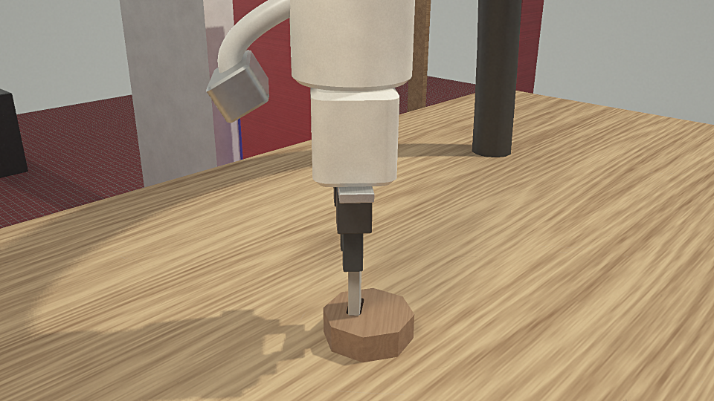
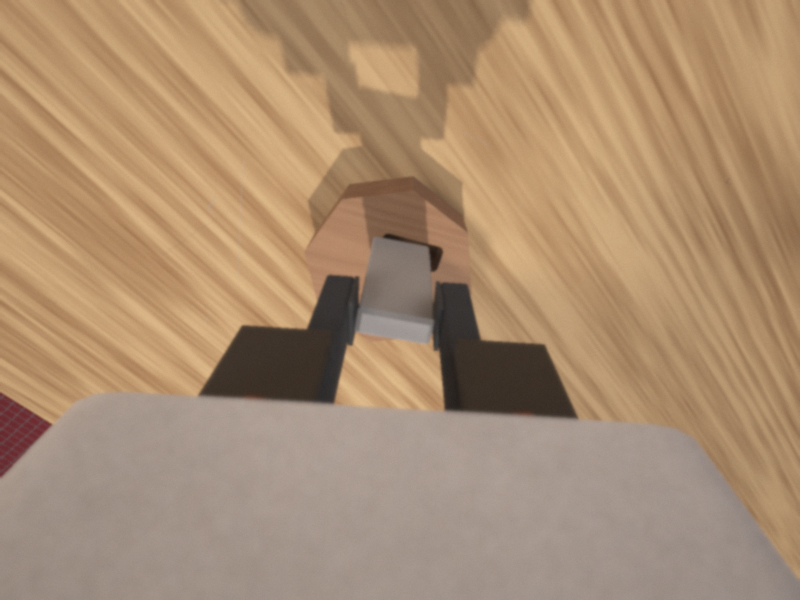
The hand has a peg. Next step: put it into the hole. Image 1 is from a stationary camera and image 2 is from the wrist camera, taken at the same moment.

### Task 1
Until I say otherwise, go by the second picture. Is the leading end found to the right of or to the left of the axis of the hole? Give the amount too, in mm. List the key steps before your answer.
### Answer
Leading end at (399, 250), hole at (410, 253)
Gap along the axis ≈ 0.1 mm
Pushed straight in, it lands at (399, 250)
Its miss has a component of 11.3 px to the left
Scale that way ≈ 2.78 px/mm
Offset = 11.3 / 2.78 = 4.1 mm
Answer: left, 4.1 mm

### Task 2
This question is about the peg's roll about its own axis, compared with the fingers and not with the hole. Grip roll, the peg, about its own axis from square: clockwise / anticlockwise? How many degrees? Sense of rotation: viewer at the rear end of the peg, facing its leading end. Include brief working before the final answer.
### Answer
Across its leading end, its midline runs from (374, 245) to (423, 255)
Square in the fingers, that would run from (374, 249) to (424, 252)
So it's rolled about 8° clockwise
Answer: clockwise, 8 degrees

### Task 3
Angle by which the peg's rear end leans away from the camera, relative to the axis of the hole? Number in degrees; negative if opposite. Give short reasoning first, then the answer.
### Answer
If it were straight, the peg would be seen about 23° from end-on
It's seen about 23° from end-on
Its rear end leans 23 - 23 = 0°
Answer: 0
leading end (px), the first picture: (354, 309)
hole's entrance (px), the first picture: (355, 306)
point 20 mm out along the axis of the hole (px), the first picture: (355, 281)
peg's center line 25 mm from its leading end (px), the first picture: (354, 277)
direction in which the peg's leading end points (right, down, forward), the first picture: [-0.01, 0.92, 0.39]
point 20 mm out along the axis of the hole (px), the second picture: (410, 277)
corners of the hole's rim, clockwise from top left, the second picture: (383, 232), (444, 248), (436, 273), (376, 258)
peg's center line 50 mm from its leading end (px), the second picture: (394, 326)
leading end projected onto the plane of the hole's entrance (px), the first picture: (354, 309)

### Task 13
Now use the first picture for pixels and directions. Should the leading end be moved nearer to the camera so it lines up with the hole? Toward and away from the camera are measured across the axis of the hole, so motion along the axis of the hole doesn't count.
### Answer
no

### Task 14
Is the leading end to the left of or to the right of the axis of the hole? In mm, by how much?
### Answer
left, 0.4 mm
